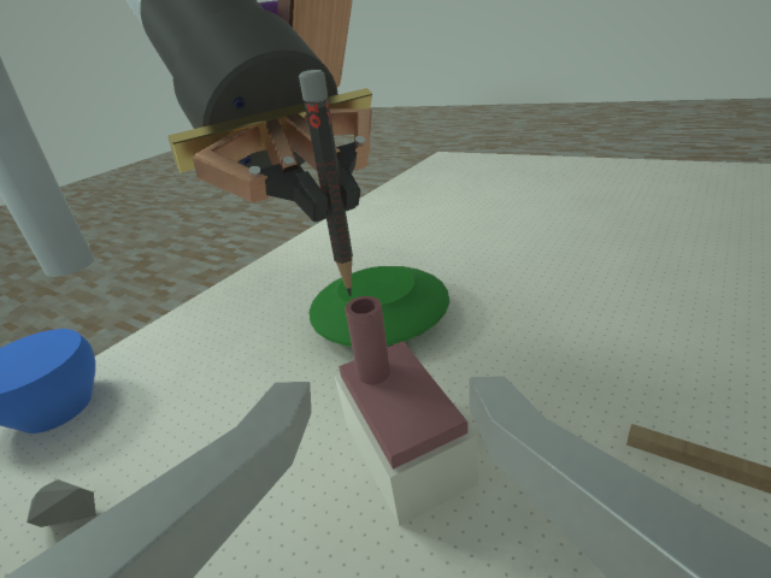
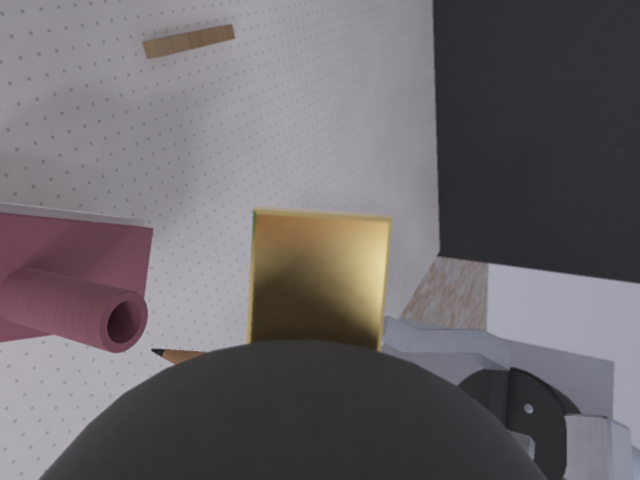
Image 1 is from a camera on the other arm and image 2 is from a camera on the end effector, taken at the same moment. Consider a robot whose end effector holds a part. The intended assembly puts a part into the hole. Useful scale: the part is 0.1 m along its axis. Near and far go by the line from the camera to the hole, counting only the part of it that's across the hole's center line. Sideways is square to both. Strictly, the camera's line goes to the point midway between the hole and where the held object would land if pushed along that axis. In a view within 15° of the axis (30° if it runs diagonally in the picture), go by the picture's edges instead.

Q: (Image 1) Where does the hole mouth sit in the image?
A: (363, 306)
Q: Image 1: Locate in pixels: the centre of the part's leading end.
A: (350, 296)
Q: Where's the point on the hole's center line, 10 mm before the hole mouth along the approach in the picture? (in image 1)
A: (360, 290)
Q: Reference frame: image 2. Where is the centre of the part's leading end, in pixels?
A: (152, 349)
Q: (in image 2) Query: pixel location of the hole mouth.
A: (125, 322)
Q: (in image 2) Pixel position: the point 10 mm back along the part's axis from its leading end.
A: (179, 357)
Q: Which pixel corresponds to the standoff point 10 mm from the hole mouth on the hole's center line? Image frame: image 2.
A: (150, 328)
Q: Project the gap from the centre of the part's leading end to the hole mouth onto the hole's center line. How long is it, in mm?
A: 10.0 mm
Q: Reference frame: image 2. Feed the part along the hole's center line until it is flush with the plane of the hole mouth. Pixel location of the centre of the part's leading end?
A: (127, 342)
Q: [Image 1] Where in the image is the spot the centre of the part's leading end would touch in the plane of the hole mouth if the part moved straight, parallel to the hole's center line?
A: (353, 312)
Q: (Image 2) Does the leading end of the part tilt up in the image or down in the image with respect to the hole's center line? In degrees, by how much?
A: 0°
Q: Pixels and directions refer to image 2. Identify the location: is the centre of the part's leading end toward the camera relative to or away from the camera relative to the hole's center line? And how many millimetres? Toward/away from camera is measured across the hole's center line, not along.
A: Away, 3.8 mm
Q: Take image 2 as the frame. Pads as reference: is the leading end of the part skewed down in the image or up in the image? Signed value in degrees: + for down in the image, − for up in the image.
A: 0
